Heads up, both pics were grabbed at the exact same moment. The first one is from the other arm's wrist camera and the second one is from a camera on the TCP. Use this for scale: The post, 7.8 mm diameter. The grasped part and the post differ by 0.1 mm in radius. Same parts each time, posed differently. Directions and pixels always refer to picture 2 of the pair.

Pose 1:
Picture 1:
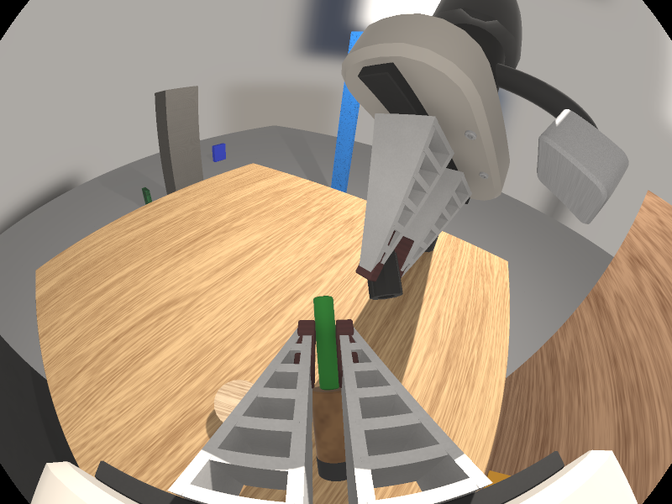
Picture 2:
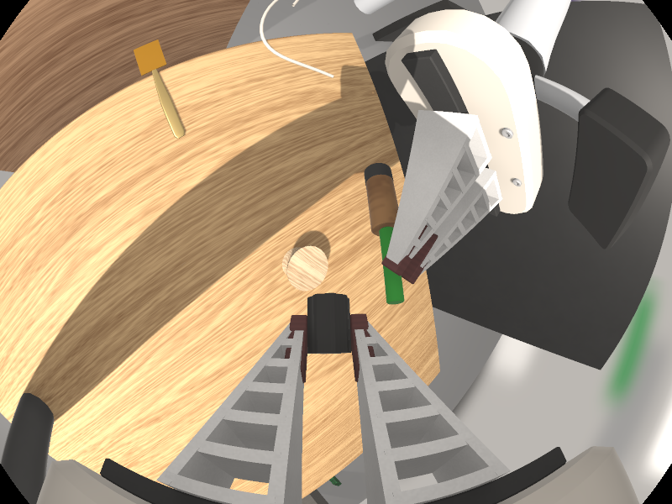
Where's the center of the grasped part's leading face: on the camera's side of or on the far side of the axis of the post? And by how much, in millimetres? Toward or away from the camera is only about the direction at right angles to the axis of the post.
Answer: Camera's side, 16.8 mm

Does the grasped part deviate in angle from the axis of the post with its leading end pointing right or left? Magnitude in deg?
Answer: 0°

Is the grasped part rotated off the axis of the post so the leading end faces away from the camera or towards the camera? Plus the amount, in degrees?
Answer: 0°

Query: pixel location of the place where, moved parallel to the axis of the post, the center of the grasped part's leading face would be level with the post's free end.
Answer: (328, 297)

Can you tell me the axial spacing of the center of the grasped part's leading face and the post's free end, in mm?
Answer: 0.2 mm

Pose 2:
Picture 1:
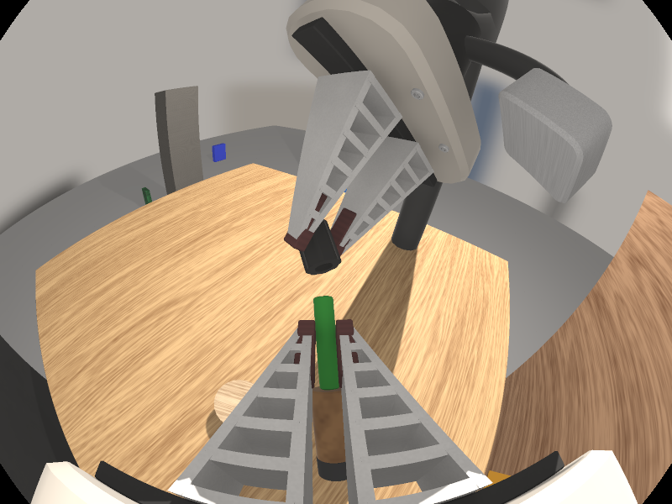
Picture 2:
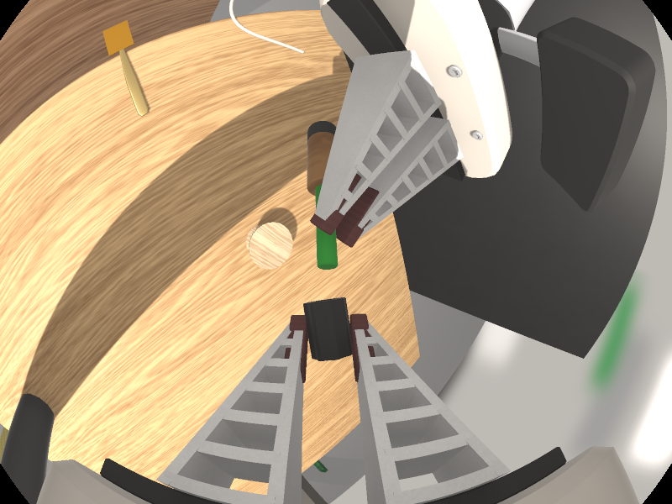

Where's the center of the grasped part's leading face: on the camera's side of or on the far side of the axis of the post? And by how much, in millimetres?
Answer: Camera's side, 0.1 mm

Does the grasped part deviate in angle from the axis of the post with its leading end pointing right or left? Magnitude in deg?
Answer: Left, 6°

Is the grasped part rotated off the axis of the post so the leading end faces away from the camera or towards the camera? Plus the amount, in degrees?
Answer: Towards, 13°

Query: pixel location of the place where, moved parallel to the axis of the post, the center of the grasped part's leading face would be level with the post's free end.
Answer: (323, 267)

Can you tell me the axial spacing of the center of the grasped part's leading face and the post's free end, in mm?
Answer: 12.5 mm

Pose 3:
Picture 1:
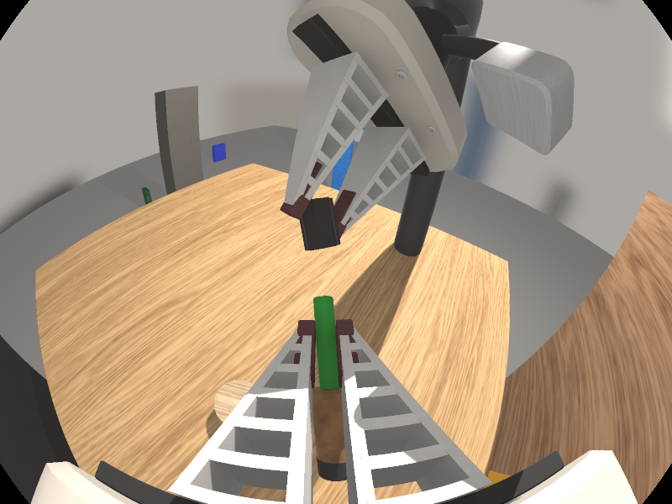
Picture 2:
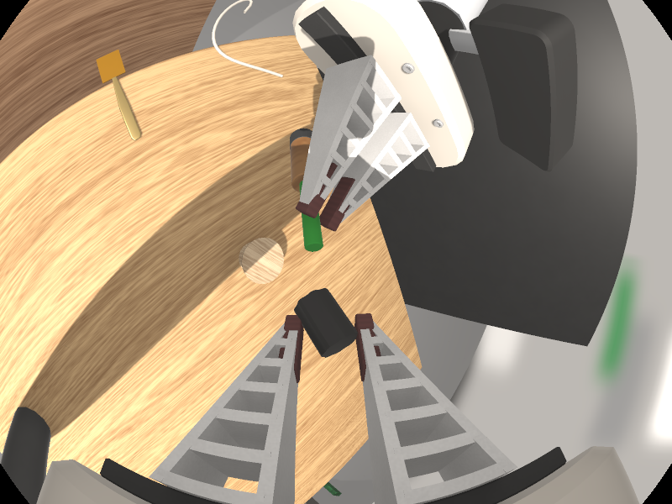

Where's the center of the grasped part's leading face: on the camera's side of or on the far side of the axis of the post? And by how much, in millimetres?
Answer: Far side, 0.8 mm

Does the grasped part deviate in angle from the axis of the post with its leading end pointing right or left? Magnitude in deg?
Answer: Left, 23°

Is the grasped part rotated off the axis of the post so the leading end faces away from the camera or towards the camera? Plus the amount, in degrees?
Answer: Away, 10°

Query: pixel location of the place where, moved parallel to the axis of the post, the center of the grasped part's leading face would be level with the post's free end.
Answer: (306, 249)

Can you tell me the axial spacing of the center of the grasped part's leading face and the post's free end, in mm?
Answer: 21.9 mm

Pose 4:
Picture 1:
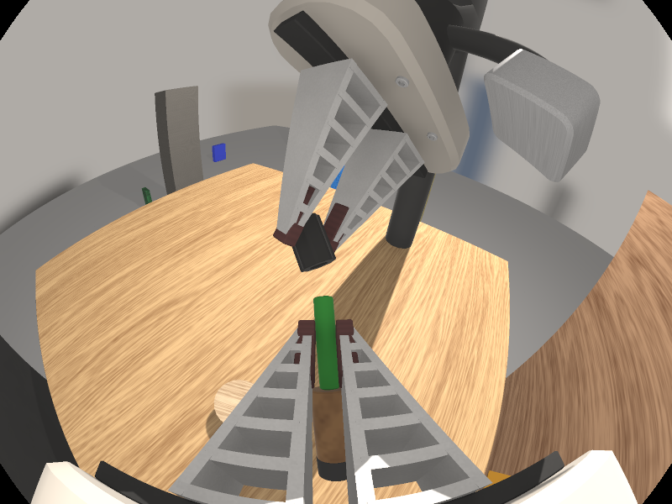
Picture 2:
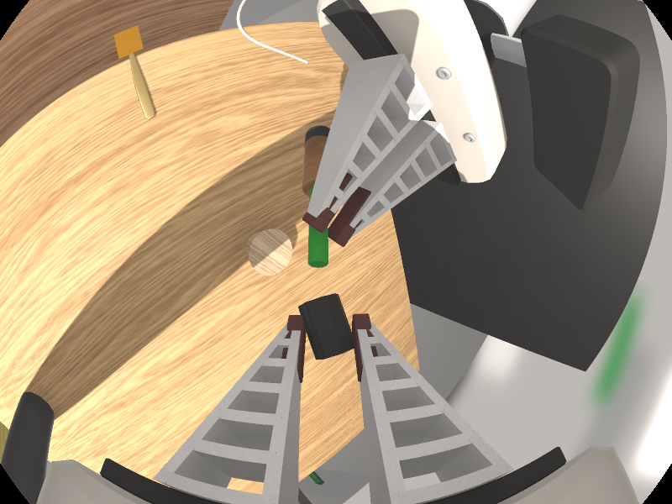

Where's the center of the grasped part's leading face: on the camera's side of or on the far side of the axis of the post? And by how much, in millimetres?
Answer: Far side, 1.3 mm

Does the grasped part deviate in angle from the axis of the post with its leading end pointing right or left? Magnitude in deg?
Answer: Left, 18°

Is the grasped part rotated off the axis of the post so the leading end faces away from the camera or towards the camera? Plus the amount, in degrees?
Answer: Towards, 7°

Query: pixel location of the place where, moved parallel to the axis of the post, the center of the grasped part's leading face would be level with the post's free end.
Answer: (318, 265)

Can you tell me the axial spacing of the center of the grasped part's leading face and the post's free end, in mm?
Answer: 13.3 mm

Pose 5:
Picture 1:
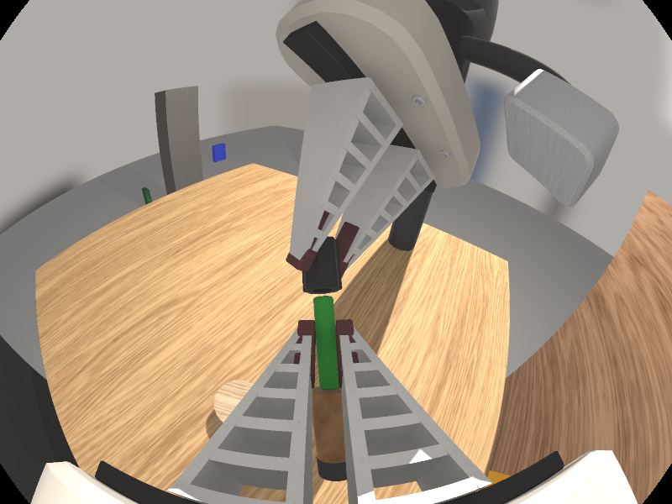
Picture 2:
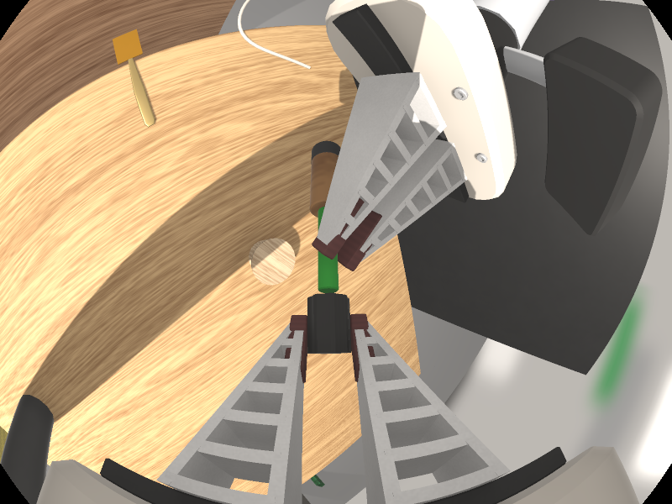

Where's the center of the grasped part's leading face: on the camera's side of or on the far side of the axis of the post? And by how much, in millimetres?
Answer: 0.0 mm

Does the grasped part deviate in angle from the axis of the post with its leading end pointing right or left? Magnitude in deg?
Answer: 0°

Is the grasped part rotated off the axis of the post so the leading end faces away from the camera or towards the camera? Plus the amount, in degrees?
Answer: 0°

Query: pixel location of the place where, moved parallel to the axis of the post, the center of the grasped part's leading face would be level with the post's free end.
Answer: (328, 290)

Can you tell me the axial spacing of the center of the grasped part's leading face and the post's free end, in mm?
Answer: 2.8 mm

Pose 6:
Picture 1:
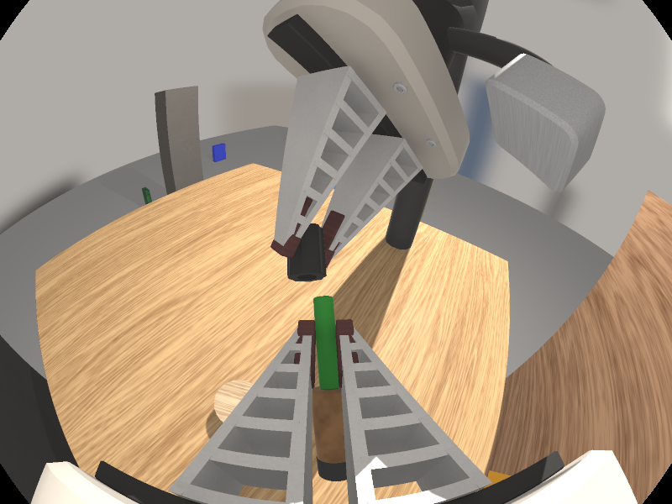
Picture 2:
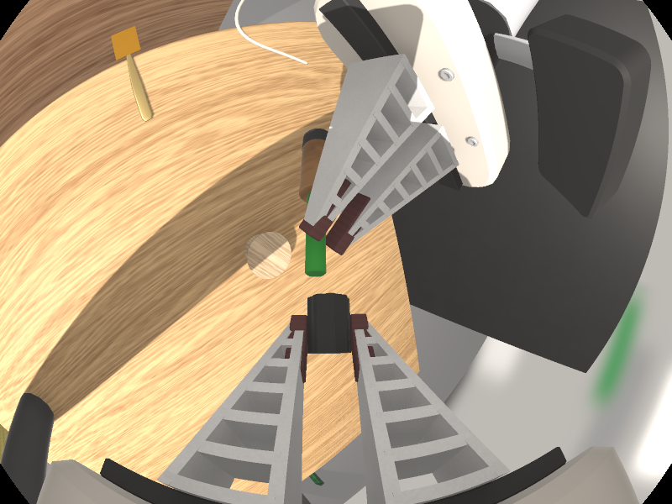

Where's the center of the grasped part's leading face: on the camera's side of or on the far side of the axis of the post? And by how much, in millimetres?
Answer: Far side, 3.7 mm

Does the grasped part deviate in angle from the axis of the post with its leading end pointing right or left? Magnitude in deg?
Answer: 0°

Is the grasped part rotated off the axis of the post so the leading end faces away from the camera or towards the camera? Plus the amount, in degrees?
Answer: 0°

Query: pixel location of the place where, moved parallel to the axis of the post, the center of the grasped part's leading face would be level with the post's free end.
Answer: (328, 277)

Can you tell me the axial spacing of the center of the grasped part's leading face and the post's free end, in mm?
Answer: 8.1 mm
